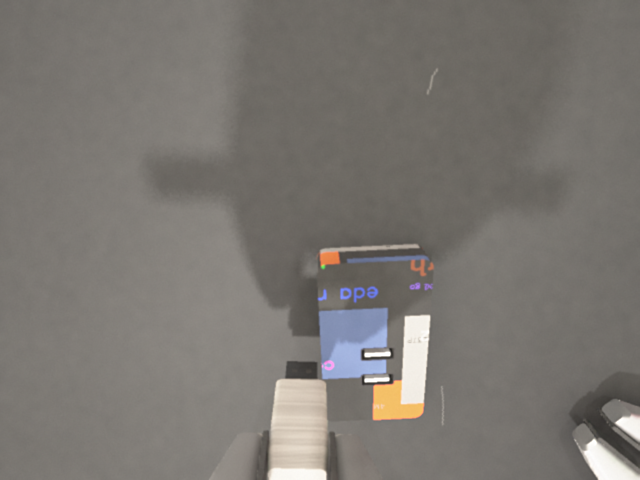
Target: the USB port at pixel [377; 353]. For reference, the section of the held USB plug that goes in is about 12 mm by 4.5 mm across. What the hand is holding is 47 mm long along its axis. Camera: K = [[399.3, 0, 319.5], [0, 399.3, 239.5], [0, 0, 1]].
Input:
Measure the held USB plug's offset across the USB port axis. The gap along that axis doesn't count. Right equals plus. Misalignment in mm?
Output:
-29.7 mm
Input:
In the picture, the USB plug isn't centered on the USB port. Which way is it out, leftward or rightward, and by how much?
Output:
Leftward, 29.7 mm
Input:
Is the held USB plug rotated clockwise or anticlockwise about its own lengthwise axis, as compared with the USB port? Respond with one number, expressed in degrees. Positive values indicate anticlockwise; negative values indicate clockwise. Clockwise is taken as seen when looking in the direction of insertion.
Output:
-5
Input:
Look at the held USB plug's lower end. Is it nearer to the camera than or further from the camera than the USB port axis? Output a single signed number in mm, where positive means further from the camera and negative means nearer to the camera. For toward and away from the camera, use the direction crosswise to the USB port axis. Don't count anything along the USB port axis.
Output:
2.0
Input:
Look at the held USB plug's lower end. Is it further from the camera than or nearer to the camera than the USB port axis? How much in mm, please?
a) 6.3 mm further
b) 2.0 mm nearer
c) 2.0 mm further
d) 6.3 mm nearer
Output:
c
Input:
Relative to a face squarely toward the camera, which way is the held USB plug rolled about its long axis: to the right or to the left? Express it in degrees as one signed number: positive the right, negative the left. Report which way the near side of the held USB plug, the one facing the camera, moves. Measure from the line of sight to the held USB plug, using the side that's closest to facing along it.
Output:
0
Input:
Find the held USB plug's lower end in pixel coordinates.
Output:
[302, 365]
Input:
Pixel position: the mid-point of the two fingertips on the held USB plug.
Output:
[298, 445]
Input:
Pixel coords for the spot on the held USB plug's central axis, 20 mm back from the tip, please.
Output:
[300, 405]
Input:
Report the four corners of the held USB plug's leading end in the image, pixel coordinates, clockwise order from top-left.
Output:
[286, 360], [317, 361], [317, 370], [286, 369]
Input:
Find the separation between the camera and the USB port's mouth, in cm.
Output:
16.2 cm
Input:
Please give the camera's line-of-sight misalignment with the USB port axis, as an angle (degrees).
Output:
40
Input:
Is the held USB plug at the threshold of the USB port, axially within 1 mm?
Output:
Yes
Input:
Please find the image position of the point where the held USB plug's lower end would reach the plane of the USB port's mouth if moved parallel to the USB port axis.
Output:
[302, 365]
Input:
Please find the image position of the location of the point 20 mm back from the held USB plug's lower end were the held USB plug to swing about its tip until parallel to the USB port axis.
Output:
[300, 405]
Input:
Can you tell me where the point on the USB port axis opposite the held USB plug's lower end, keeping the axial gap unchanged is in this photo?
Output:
[377, 354]
